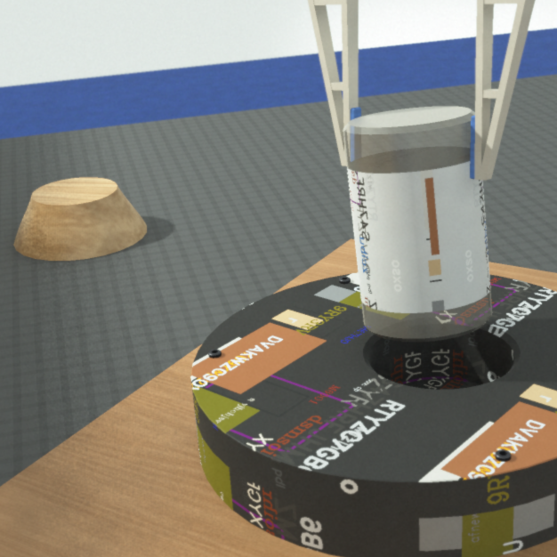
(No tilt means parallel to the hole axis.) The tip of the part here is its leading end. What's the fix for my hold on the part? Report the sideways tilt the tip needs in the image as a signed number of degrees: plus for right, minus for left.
-4°

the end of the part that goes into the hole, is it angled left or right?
right

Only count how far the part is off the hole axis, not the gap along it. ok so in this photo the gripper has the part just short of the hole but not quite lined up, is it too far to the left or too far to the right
too far to the left

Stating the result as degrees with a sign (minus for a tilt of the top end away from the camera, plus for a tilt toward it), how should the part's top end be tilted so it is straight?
+7°

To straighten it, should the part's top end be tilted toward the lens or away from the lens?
Toward the lens, 7 degrees.

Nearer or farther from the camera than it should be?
farther
